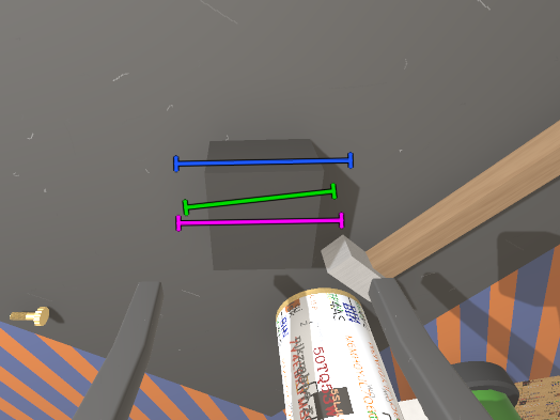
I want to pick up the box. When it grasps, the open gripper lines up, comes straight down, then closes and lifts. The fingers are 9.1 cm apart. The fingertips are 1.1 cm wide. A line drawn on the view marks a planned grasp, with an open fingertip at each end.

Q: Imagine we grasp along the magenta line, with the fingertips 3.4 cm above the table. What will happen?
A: It's held firmly, and lifts cleanly.
